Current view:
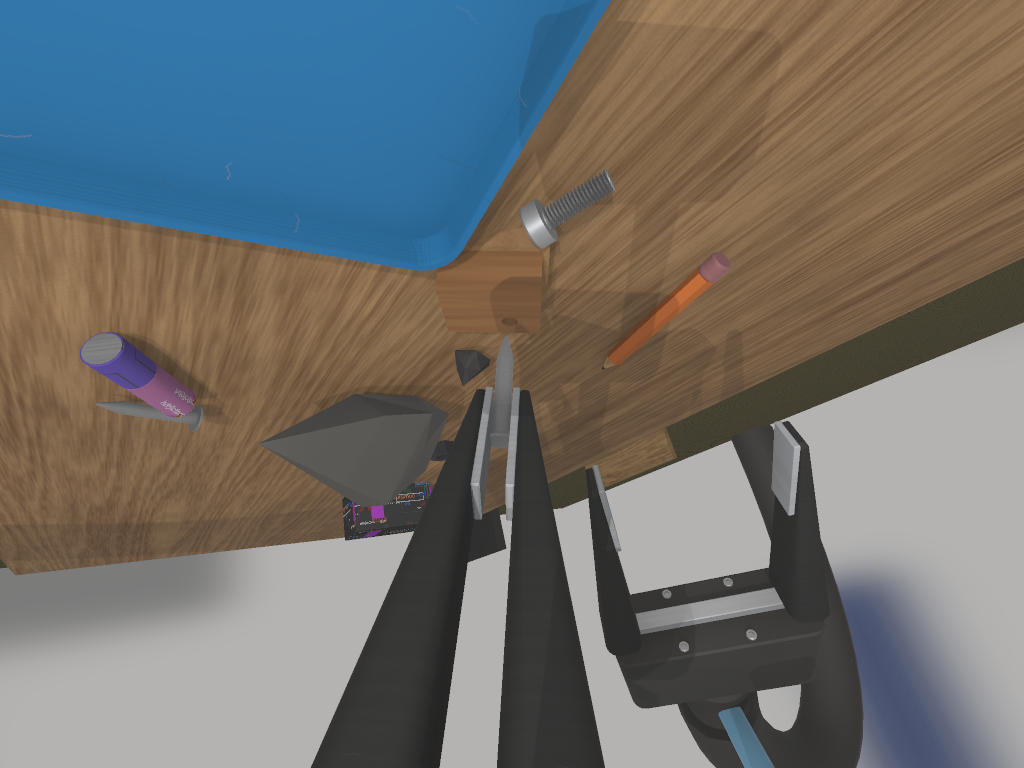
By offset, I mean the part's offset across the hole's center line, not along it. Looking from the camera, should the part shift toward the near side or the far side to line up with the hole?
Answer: Far side
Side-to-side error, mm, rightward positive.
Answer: -0.8 mm
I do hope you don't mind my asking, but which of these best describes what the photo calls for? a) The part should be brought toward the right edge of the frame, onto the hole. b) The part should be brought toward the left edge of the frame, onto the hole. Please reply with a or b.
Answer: a
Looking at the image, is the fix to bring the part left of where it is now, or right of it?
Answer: The fix is to bring it right.
